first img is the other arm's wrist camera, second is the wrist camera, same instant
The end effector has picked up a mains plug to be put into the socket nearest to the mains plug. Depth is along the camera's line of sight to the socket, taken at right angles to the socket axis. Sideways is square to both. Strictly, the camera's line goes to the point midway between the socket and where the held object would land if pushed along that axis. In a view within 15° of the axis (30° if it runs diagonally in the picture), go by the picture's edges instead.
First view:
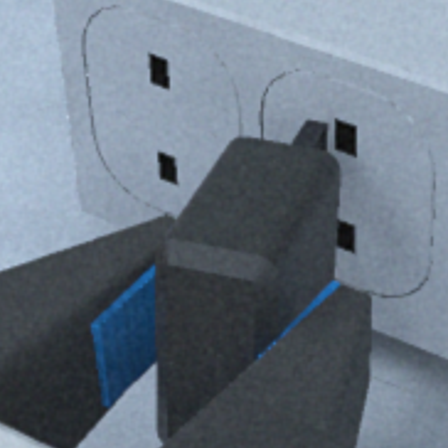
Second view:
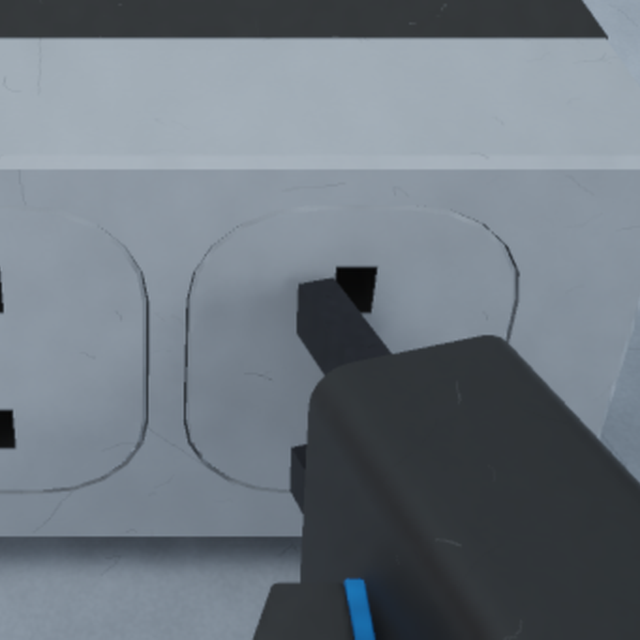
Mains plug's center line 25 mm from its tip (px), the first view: (273, 260)
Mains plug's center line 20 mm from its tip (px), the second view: (392, 516)
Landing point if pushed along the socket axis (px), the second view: (304, 363)
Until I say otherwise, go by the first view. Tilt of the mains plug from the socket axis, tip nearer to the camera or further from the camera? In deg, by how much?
16° further
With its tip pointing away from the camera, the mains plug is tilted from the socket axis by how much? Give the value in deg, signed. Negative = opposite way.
16
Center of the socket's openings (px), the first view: (345, 188)
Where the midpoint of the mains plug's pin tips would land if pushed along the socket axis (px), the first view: (324, 180)
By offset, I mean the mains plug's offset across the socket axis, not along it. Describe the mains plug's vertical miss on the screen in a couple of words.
Too far up
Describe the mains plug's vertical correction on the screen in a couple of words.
Move it down
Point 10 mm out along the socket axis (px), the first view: (315, 218)
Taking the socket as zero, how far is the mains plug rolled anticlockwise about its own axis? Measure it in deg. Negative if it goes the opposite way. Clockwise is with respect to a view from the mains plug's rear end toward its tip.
0
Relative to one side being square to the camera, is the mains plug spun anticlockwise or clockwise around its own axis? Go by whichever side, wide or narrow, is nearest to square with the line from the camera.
Anticlockwise
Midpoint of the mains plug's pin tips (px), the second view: (308, 385)
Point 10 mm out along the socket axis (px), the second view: (358, 432)
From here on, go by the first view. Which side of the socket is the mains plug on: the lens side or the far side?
the far side
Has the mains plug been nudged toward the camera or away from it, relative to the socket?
Away from it
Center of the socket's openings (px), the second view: (344, 362)
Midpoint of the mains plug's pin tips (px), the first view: (314, 190)
